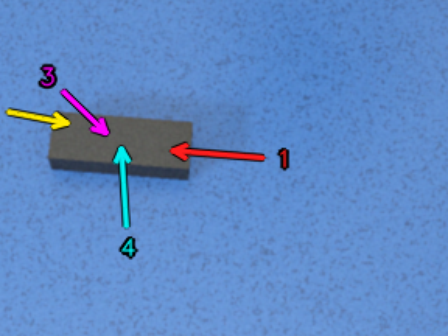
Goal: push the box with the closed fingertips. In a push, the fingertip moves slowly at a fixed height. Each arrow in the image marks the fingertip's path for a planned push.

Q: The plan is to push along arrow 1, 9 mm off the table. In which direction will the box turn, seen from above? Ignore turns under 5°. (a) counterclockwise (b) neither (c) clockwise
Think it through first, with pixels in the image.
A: The push goes from [262, 157] to [173, 150].
In the image, it goes mostly left.
The center of mass is at [121, 146].
The push's line passes through the center of mass.
Pushing left, through the center of mass, slides it with almost no turn.
Answer: b
